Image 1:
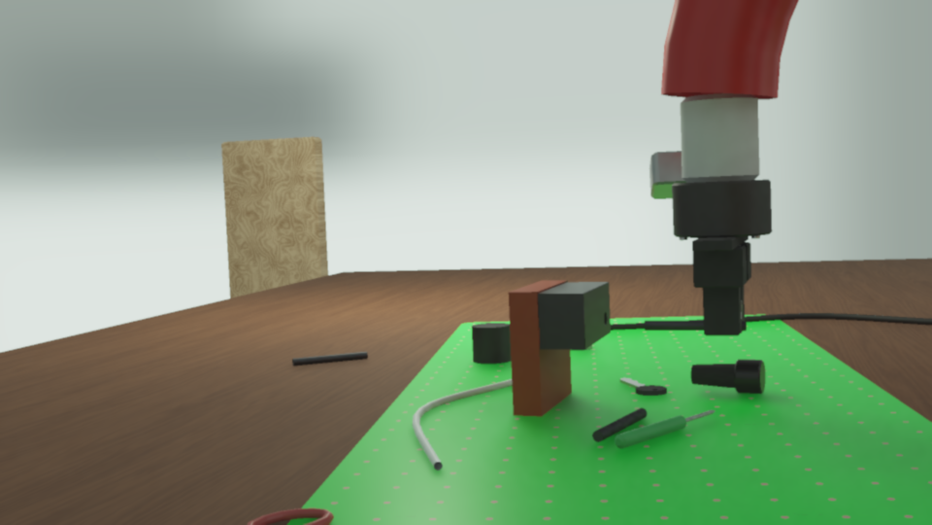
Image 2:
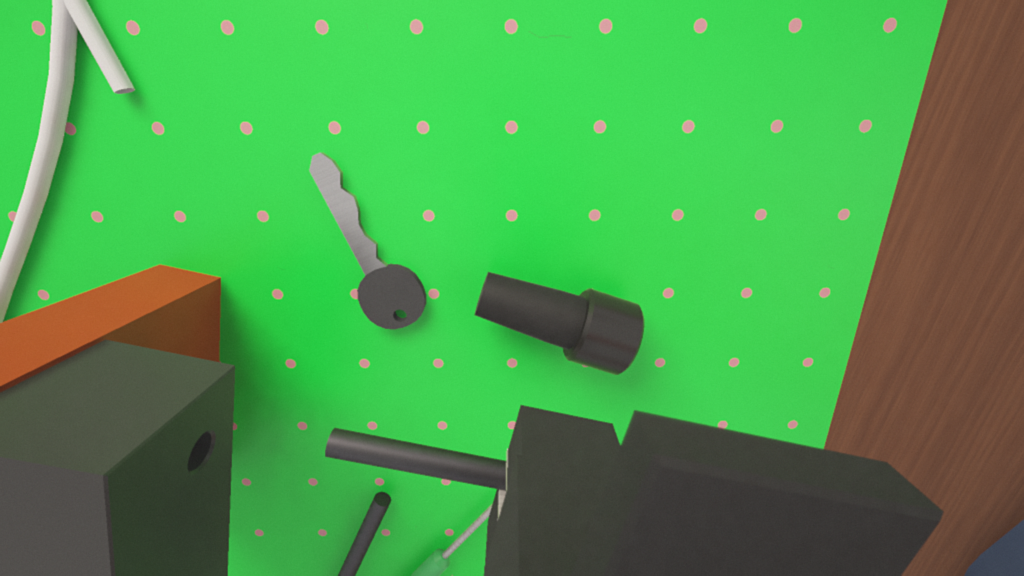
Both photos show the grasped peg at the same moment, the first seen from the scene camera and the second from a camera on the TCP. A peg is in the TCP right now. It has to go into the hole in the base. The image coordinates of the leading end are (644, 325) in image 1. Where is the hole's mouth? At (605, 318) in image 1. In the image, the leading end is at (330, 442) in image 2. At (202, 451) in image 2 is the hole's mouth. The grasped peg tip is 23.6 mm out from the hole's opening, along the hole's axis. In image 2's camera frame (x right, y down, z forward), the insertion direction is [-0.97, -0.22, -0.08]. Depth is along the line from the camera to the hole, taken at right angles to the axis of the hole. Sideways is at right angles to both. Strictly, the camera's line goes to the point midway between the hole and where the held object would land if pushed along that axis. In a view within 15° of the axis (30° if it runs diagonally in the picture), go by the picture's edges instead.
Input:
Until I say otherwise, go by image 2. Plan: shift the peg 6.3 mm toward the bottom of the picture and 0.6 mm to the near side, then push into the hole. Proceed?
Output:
Yes. It's already straight, so go ahead.
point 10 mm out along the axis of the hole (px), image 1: (621, 318)
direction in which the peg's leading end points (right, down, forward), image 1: [-0.94, 0.02, 0.35]
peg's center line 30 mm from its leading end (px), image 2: (468, 468)
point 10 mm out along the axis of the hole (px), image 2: (252, 461)
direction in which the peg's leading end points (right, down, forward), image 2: [-0.97, -0.22, -0.08]
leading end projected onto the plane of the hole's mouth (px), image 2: (217, 420)
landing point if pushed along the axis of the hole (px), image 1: (607, 325)
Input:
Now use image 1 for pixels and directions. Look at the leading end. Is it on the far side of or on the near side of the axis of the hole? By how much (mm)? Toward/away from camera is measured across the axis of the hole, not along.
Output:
far side, 4.7 mm
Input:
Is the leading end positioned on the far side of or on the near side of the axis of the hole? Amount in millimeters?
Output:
far side, 4.7 mm
